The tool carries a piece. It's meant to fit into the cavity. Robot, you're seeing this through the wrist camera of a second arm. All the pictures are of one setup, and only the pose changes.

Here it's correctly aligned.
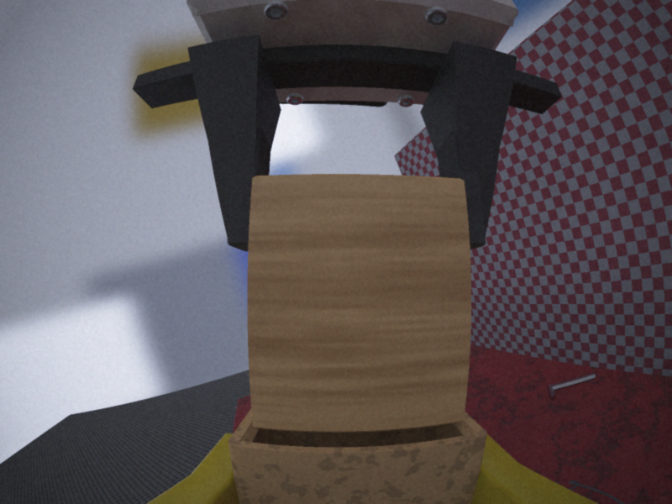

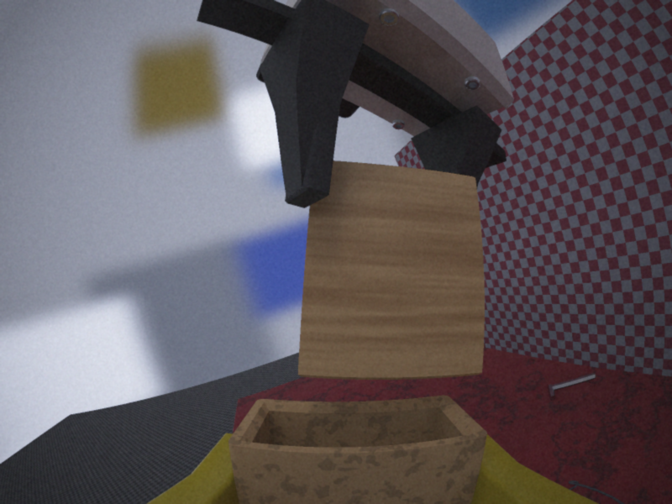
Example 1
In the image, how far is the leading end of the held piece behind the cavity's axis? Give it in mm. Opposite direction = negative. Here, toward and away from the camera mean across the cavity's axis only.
+8.4
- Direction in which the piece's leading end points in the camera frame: [-0.05, 0.97, -0.22]

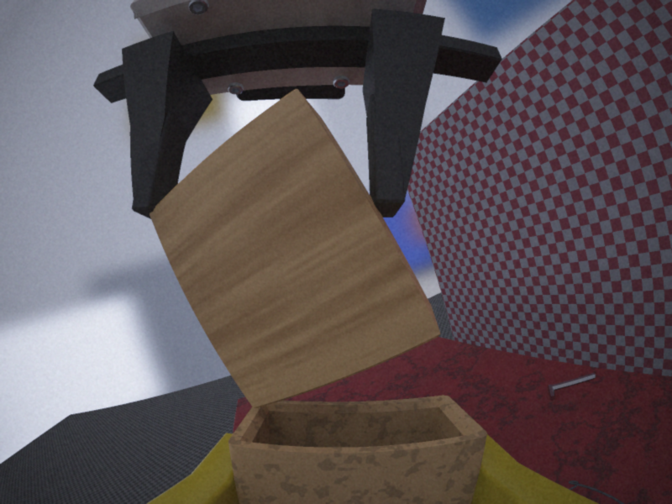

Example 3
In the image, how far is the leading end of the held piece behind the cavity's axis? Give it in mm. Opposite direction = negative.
+0.3
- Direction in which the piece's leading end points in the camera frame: [0.50, 0.87, -0.01]

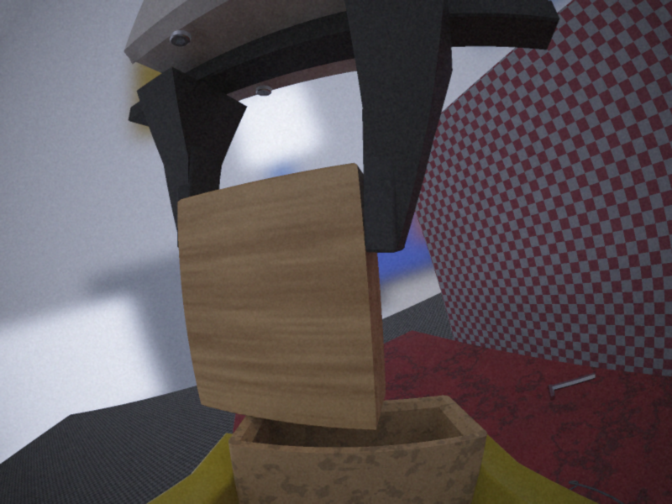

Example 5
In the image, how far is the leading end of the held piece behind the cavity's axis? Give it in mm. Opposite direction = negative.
+5.1
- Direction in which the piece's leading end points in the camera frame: [0.08, 1.00, -0.02]
